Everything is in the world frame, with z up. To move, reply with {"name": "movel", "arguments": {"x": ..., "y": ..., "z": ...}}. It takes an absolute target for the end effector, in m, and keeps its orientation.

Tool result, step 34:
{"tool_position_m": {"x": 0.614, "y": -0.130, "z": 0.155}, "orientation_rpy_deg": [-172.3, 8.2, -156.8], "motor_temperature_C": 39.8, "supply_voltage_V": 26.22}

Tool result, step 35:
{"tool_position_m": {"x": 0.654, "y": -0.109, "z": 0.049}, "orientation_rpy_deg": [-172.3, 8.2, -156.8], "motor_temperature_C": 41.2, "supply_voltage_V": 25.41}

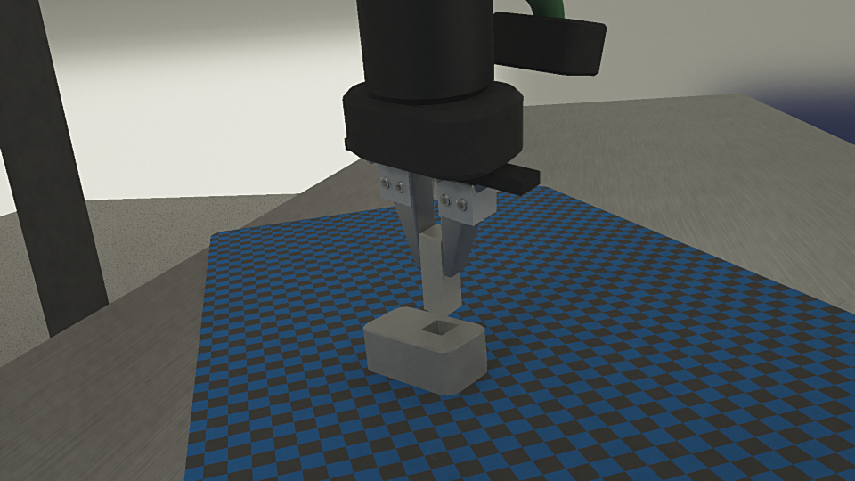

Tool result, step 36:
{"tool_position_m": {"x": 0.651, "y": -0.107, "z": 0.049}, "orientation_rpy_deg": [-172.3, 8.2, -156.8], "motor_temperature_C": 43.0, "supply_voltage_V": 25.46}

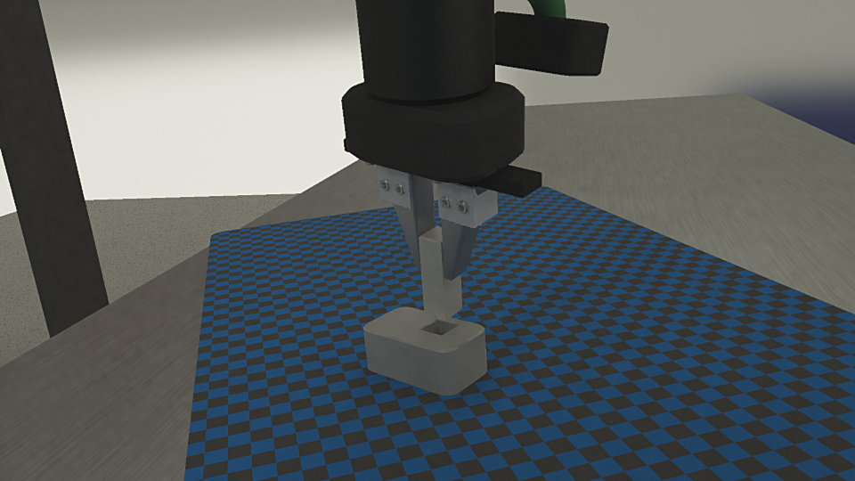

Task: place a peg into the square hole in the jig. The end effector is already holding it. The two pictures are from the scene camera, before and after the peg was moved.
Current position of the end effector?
{"x": 0.651, "y": -0.107, "z": 0.049}
